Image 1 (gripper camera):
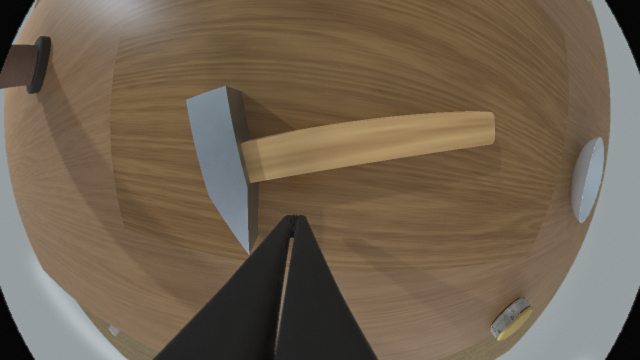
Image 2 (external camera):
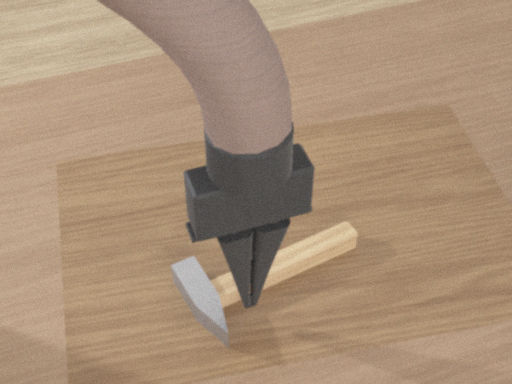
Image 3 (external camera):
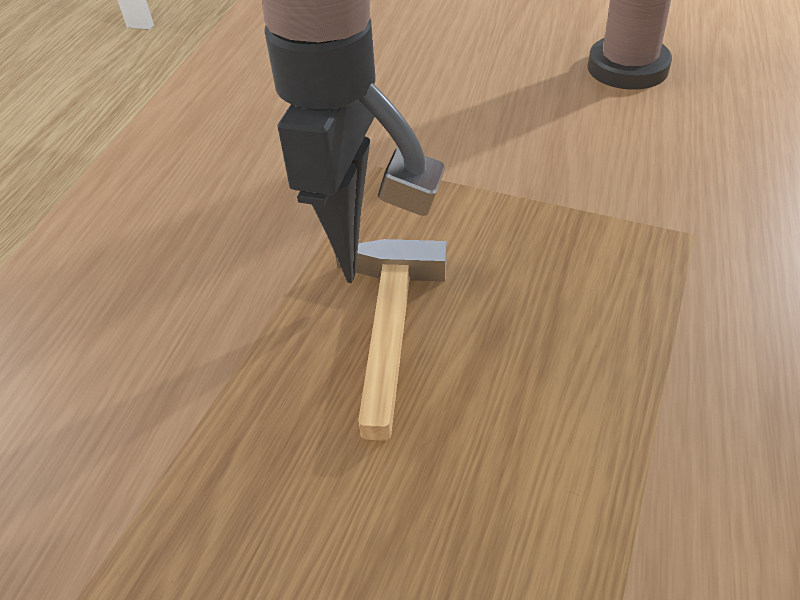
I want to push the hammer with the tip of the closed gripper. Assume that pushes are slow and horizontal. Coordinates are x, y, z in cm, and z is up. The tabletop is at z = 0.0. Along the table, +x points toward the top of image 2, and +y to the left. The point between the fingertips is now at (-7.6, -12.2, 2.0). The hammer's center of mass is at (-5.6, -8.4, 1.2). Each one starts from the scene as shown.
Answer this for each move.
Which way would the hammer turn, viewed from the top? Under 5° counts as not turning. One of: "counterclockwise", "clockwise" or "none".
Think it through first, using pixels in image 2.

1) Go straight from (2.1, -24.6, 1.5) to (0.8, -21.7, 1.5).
Center of mass: (209, 292)
Path: (372, 229) to (345, 239)
Looking along the push, its line passes 0.3 cm right of the center of mass.
That leaves almost no lever to turn it.
Answer: none

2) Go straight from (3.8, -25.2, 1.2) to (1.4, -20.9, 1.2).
Center of mass: (209, 292)
Path: (377, 218) to (337, 236)
The line of the push goes through the center of mass.
That leaves almost no lever to turn it.
Answer: none

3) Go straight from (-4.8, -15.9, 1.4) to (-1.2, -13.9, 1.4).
Center of mass: (209, 292)
Path: (289, 284) to (267, 255)
Looking along the push, its line passes 7.0 cm right of the center of mass.
Pushing on the right turns it counterclockwise.
Answer: counterclockwise

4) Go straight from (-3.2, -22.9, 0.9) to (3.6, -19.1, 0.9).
Center of mass: (209, 292)
Path: (361, 275) to (317, 222)
Looking along the push, its line passes 13.8 cm right of the center of mass.
Pushing on the right turns it counterclockwise.
Answer: counterclockwise

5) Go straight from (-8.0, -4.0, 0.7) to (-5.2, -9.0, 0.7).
Center of mass: (209, 292)
Path: (160, 317) to (215, 292)
The line of the push goes through the center of mass.
That leaves almost no lever to turn it.
Answer: none

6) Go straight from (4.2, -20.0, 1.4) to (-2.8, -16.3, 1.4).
Center of mass: (209, 292)
Path: (326, 214) to (292, 268)
Looking along the push, its line passes 5.6 cm left of the center of mass.
Pushing on the left turns it clockwise.
Answer: clockwise
